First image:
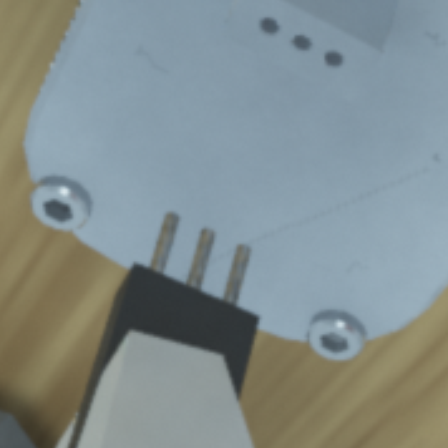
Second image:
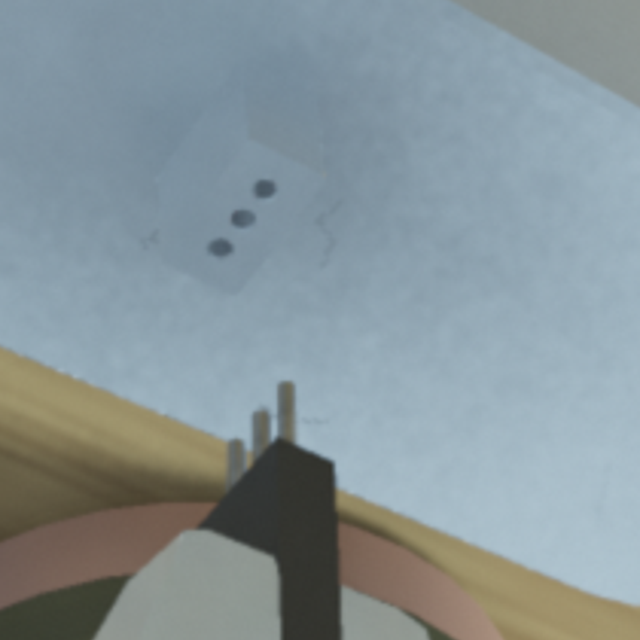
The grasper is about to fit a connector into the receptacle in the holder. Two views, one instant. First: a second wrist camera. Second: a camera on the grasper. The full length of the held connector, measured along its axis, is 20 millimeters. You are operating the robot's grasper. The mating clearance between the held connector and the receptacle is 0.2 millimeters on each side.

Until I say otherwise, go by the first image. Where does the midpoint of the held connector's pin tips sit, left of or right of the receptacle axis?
left
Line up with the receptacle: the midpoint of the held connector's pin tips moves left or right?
right
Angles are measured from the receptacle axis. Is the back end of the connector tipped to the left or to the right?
right
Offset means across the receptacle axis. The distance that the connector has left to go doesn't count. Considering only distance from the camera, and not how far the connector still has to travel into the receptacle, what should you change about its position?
Move it closer to the camera
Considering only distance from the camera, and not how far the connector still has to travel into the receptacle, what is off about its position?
It is too far from the camera
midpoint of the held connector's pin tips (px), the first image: [208, 233]
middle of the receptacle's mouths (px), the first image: [301, 43]
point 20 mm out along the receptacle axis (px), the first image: [234, 246]
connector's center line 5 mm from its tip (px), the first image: [191, 291]
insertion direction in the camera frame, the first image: [0.20, -0.79, 0.58]
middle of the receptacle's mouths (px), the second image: [242, 220]
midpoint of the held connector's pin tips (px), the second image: [261, 416]
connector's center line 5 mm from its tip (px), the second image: [262, 483]
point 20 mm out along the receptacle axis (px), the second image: [260, 454]
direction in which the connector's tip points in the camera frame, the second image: [-0.08, -0.79, 0.60]
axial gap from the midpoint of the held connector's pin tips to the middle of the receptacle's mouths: 19.1 mm
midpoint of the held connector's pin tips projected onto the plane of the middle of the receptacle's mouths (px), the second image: [244, 194]
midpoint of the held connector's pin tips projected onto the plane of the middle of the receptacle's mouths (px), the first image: [274, 41]
